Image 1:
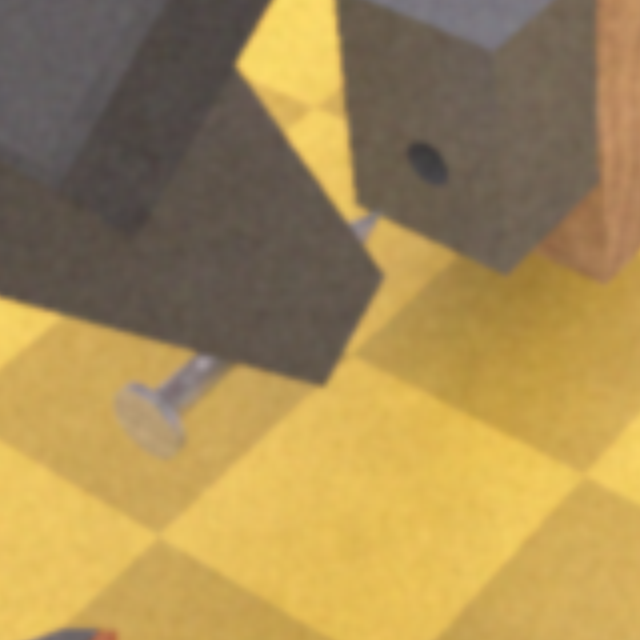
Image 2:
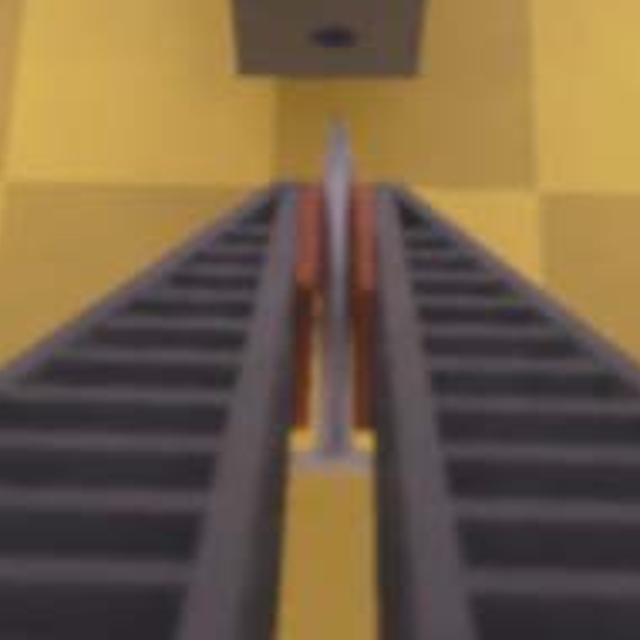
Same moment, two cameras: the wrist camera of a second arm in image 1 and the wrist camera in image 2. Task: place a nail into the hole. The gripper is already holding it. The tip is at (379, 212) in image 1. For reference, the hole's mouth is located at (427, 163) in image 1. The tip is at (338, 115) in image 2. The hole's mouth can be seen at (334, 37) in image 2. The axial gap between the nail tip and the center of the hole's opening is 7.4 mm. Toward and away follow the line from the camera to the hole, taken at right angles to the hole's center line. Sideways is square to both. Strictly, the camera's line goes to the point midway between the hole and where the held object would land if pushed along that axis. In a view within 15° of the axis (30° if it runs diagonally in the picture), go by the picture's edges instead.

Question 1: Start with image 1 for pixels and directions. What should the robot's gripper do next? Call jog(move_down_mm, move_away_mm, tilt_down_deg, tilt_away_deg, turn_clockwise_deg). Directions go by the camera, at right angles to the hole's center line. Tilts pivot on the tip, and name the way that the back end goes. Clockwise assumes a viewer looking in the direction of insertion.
jog(-0.4, 0.3, 0, 0, 0)
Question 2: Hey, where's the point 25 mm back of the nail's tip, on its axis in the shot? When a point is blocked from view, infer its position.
(184, 389)
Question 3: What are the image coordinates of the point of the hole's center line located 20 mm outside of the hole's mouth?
(281, 295)
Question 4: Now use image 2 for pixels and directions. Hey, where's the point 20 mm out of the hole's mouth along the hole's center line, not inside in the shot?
(331, 256)
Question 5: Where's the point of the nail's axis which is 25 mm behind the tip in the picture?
(334, 409)
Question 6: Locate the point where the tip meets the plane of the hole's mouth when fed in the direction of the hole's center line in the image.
(339, 37)
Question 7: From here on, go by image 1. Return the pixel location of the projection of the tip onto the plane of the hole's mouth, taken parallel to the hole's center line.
(431, 165)
